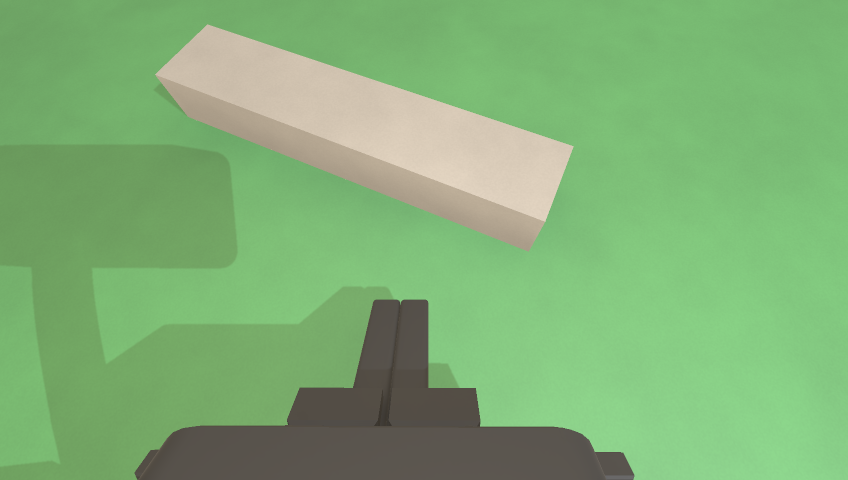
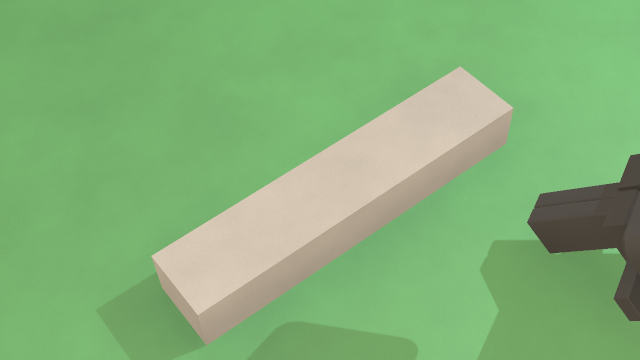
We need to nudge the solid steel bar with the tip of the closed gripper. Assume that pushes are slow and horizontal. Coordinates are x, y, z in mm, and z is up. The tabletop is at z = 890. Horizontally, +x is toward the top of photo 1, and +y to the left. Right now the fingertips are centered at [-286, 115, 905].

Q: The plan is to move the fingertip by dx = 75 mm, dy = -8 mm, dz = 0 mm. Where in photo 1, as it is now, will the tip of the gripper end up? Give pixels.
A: [426, 148]

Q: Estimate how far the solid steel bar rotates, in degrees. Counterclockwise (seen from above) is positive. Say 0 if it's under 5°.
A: 15

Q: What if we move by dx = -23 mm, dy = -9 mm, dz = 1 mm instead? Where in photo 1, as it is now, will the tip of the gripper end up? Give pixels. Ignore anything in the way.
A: [429, 394]

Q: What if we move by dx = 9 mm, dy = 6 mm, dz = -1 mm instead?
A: [387, 299]
